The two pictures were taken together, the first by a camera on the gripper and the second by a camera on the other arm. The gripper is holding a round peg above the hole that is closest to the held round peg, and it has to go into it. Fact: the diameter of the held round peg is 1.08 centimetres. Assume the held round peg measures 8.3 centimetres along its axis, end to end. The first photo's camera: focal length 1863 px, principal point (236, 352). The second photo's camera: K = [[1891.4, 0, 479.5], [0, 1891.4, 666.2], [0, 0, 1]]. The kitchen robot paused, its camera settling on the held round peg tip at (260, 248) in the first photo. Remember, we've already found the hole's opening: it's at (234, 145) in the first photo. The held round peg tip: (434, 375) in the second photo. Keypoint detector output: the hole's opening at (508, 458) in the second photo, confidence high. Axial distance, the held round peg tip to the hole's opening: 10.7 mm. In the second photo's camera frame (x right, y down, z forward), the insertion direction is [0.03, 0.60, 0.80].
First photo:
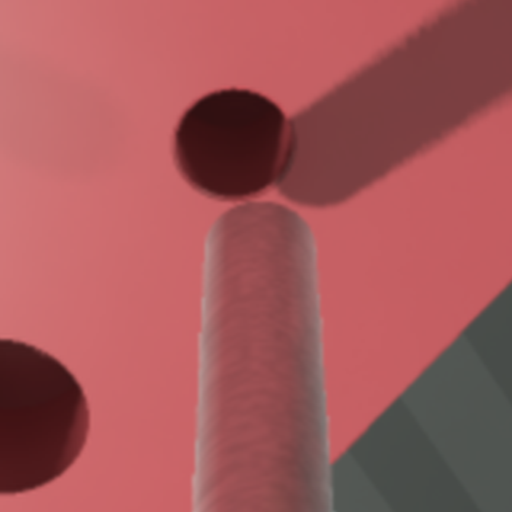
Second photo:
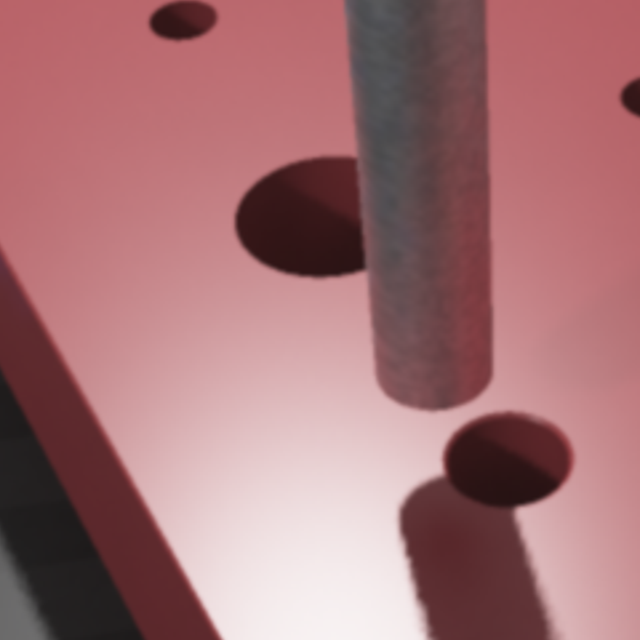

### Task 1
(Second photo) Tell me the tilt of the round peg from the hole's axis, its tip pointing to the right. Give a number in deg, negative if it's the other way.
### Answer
-1

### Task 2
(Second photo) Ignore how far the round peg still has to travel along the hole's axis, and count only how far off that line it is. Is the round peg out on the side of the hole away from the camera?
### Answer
Yes

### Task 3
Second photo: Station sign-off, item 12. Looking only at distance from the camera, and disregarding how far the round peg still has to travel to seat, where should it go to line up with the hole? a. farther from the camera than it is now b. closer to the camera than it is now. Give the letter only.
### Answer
b

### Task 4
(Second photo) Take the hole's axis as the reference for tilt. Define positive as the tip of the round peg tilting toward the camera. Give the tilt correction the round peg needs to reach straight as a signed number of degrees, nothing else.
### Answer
-2

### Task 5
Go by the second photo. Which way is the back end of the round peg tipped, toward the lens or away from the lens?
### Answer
Away from the lens

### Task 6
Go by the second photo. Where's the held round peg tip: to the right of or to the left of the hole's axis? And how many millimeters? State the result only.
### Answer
6.5 mm left

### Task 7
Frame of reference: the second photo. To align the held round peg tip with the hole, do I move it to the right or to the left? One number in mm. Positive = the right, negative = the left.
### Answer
+6.5

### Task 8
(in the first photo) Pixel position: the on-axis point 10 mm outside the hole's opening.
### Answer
(237, 188)

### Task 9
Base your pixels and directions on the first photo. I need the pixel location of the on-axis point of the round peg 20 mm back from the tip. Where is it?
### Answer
(261, 353)

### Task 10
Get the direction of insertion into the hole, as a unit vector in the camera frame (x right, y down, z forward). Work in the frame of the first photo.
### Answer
[-0.03, -0.50, 0.86]

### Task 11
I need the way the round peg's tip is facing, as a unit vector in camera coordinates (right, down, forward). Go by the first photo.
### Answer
[0.01, -0.51, 0.86]

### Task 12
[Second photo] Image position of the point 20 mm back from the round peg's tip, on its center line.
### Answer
(425, 193)

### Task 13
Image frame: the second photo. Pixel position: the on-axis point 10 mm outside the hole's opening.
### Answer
(506, 382)

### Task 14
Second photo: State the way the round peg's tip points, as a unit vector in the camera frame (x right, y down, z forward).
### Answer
[0.02, 0.63, 0.77]

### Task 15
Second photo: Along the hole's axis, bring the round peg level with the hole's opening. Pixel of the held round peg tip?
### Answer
(440, 456)

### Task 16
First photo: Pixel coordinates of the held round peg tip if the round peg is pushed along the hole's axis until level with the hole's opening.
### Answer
(255, 200)

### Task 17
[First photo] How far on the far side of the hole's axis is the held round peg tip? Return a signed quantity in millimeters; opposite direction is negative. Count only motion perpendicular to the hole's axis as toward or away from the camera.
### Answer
+6.3

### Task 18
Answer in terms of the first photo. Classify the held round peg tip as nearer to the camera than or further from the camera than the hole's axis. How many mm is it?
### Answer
6.3 mm further
